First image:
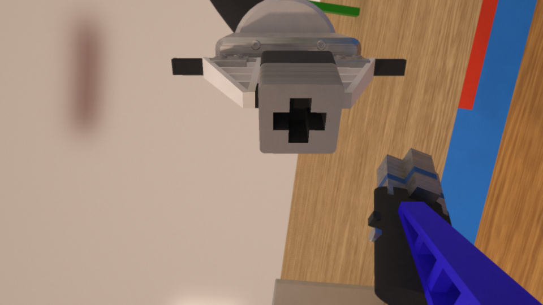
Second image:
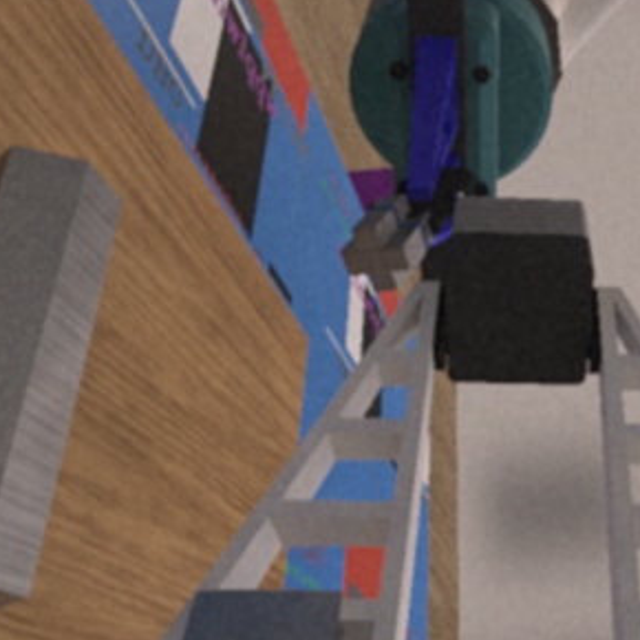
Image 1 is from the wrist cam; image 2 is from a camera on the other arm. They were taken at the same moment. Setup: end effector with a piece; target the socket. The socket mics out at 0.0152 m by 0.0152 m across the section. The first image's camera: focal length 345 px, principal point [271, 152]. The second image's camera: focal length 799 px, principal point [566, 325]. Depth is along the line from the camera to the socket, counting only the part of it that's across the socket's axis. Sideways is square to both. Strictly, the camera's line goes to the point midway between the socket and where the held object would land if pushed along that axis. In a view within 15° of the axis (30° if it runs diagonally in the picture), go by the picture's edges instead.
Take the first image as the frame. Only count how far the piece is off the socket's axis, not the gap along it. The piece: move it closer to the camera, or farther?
Closer
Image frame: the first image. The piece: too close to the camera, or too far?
Too far
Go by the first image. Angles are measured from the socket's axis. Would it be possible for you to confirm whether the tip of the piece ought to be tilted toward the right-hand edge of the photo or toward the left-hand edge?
It ought to be tilted toward the left-hand edge.
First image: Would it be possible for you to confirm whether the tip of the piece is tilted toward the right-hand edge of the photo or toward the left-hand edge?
It is tilted toward the right-hand edge.
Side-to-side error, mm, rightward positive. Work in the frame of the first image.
25 mm
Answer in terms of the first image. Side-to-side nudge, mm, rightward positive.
-25 mm
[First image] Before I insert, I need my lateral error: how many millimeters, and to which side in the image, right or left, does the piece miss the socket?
25 mm, right
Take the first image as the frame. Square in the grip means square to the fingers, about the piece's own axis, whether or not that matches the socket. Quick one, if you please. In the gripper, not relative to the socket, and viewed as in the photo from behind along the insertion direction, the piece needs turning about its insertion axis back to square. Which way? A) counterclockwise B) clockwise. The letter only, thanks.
A
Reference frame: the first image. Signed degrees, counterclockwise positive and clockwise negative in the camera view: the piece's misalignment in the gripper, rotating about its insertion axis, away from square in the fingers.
-15.4°
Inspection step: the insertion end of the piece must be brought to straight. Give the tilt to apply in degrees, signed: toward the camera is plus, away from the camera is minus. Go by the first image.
6.1°
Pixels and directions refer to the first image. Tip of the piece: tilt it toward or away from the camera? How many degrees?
Toward, 6.1°
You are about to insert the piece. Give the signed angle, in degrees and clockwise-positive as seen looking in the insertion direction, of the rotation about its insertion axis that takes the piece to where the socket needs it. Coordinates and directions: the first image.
-15.6°
